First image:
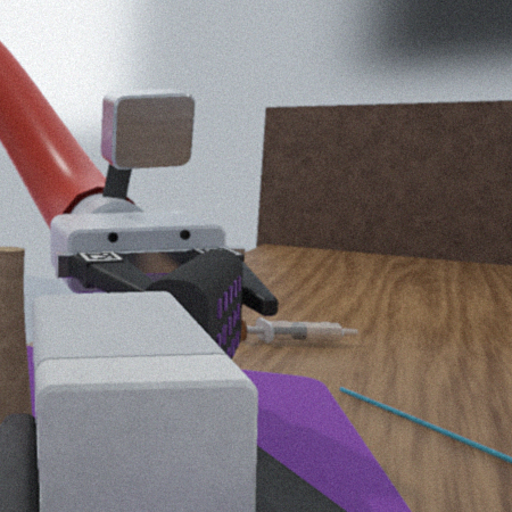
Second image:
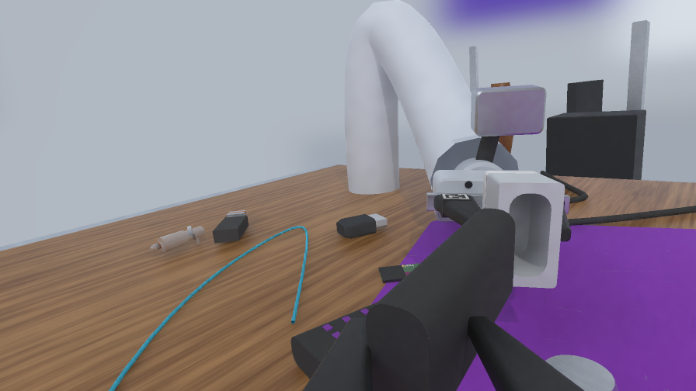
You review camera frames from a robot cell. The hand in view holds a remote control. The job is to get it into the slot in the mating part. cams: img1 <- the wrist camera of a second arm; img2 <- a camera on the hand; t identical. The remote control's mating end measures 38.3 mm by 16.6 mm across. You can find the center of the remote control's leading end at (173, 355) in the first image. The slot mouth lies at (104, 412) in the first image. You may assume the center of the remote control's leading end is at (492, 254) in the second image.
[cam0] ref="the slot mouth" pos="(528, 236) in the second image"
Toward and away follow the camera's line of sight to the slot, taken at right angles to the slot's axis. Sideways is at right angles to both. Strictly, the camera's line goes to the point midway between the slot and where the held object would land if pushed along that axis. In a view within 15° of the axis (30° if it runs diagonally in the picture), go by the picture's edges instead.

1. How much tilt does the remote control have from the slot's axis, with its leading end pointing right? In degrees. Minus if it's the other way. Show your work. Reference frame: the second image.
Leading end at (492, 254)
50 mm back along its center line: (446, 313)
If it were straight, that would be at (525, 310)
The difference has a component of 74.9 px left
At about 3.55 px/mm, that's 74.9 / 3.55 = 21.1 mm
Its tail end leans asin(21.1 / 50) = 25° that way, so its leading end points right
So: +25
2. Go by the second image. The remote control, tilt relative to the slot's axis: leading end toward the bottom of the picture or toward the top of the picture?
up
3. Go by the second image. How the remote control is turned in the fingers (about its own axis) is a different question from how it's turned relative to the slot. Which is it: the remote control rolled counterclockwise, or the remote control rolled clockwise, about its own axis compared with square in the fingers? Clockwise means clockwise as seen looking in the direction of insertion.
counterclockwise
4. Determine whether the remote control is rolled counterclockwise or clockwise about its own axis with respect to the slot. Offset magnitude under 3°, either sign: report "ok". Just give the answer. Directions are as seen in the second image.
ok
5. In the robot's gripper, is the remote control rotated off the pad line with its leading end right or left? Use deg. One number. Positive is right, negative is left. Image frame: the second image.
+32
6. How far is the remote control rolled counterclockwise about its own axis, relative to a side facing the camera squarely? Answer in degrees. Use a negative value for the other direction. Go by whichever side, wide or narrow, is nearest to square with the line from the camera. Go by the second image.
+31
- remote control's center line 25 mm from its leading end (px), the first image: (190, 334)
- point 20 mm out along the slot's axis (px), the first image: (93, 373)
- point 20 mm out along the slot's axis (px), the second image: (541, 249)
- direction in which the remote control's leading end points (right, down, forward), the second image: [0.56, -0.25, 0.79]
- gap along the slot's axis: 29.5 mm
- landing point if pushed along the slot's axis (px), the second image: (480, 234)
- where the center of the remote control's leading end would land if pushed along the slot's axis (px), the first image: (209, 408)
